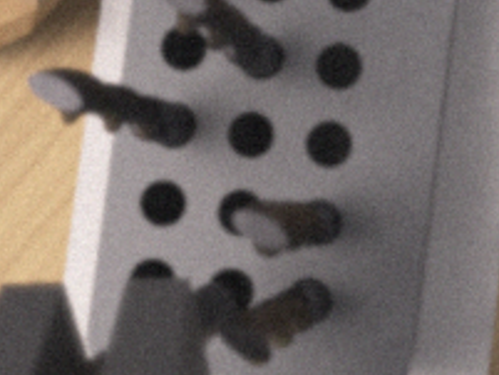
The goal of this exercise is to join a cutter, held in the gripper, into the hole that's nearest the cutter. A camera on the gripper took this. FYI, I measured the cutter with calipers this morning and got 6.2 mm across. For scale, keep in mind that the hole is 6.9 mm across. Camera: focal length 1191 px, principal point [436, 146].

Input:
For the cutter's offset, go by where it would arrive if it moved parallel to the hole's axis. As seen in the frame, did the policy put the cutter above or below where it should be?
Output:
Below

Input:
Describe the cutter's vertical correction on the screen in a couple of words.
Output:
Move it up

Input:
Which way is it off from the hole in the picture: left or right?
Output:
Right

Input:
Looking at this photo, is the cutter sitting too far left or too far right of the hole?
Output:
It's sitting too far right.
